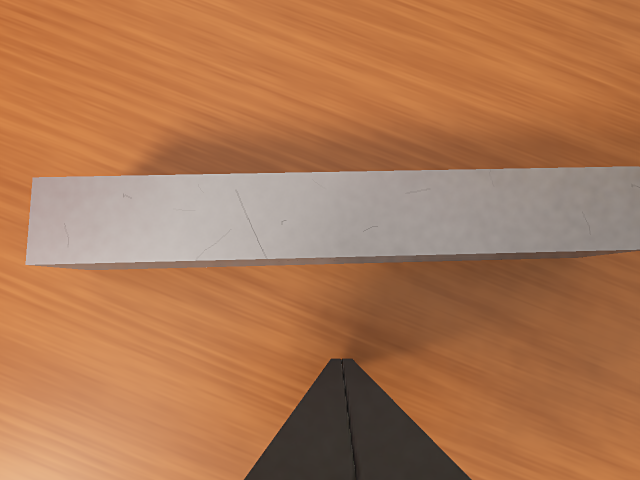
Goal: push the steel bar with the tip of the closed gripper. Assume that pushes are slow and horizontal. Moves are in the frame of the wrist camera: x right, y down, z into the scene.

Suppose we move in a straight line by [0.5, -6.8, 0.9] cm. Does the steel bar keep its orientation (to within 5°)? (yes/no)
no

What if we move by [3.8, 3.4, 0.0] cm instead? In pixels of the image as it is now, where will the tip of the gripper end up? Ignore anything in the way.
[454, 466]

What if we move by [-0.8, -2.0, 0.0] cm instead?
[316, 306]
